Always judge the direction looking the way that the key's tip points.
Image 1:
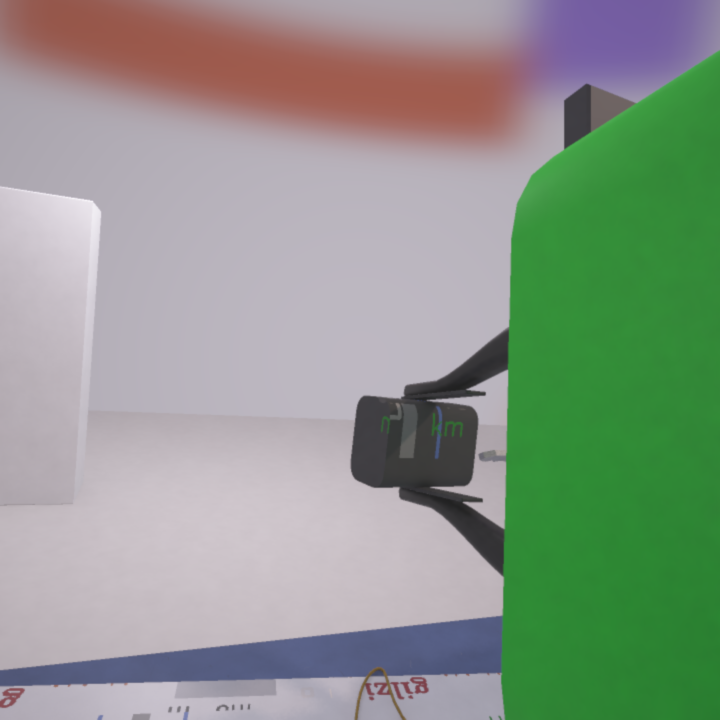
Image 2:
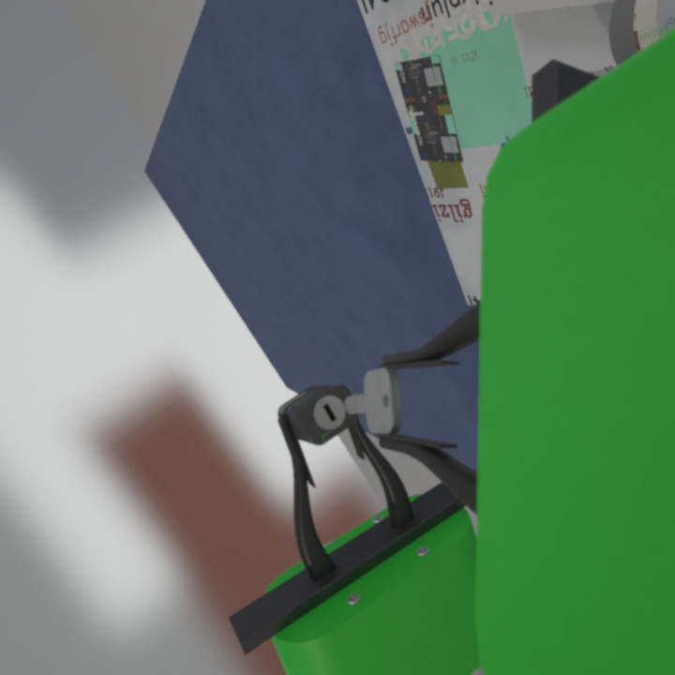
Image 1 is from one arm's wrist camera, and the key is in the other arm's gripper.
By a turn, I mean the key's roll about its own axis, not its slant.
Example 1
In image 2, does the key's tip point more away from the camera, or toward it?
Away
